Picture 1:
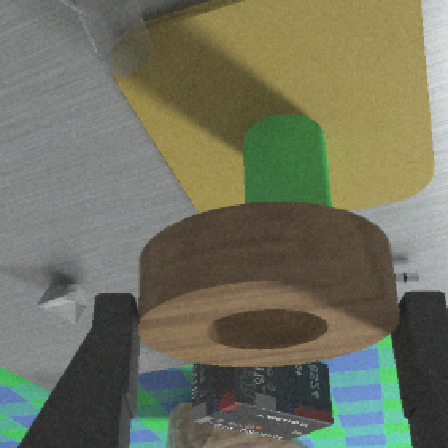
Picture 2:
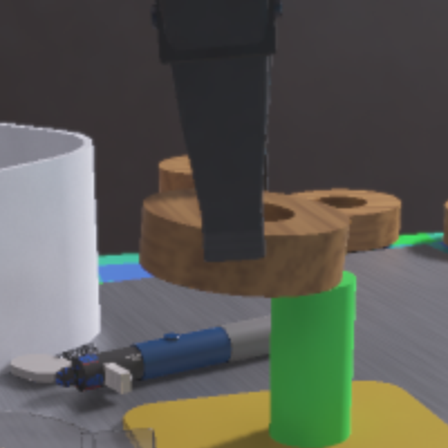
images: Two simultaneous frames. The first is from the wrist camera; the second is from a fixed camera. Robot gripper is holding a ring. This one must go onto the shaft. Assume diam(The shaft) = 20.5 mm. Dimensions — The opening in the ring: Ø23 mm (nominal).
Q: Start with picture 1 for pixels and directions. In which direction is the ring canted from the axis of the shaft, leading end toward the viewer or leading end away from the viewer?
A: toward

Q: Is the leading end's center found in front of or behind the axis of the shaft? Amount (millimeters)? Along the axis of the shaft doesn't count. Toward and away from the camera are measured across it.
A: in front, 18.4 mm

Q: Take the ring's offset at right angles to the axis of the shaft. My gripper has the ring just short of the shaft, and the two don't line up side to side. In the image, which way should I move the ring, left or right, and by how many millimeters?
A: Right, 6.2 mm

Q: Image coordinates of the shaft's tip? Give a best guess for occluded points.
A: [294, 285]

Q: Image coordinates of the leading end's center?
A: [262, 263]

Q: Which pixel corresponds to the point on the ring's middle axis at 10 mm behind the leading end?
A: [265, 311]

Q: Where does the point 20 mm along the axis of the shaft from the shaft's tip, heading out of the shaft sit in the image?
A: [300, 370]

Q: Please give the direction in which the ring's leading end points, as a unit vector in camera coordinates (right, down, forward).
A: [-0.01, -0.93, 0.37]

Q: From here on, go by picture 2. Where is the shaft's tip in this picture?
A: [313, 278]

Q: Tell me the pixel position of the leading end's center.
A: [240, 269]

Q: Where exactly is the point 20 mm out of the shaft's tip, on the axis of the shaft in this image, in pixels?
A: [315, 195]

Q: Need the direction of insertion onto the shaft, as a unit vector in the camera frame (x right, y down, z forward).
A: [0.04, 0.90, 0.43]

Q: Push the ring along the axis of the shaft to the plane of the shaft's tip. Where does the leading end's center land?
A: [239, 287]

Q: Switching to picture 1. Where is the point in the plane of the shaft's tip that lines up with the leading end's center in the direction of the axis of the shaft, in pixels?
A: [261, 243]

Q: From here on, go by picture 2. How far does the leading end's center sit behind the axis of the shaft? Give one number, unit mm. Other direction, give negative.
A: -8.2

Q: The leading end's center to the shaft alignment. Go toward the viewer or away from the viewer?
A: away
